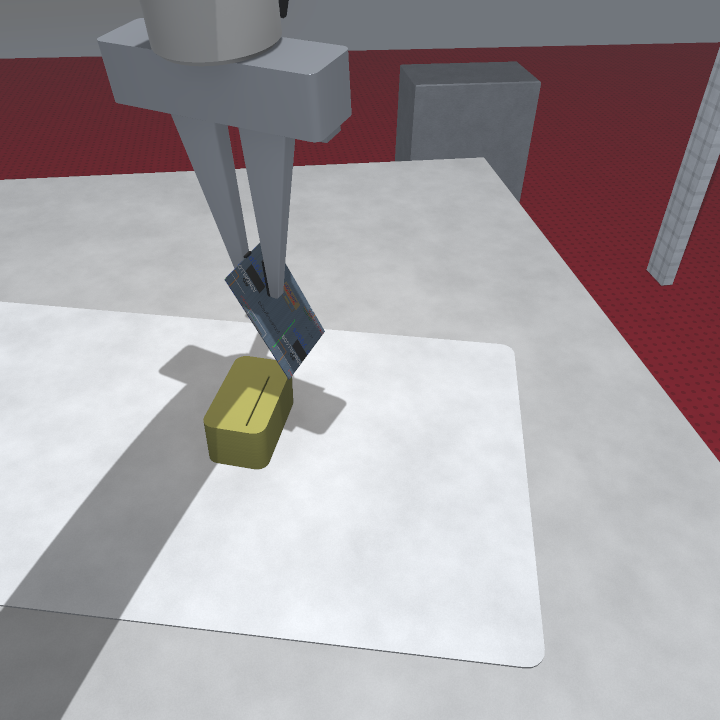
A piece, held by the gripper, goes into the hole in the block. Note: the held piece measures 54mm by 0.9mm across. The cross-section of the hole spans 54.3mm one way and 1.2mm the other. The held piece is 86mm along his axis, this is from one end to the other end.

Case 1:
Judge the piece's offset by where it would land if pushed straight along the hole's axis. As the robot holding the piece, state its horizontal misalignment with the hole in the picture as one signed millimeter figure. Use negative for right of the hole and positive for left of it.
-37.4 mm

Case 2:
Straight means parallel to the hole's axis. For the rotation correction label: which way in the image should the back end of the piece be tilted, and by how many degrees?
Right, 26°

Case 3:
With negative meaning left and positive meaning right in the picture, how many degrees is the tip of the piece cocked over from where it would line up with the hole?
26°

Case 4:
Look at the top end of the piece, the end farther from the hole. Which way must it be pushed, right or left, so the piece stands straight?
Right

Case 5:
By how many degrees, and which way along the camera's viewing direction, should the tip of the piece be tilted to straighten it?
9° away from the camera

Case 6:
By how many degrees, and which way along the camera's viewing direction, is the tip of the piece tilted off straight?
9° toward the camera

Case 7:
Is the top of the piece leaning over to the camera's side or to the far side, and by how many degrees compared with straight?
To the far side, 9 degrees.

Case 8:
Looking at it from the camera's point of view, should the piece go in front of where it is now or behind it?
front

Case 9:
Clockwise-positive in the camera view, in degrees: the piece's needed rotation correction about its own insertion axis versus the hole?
-16°
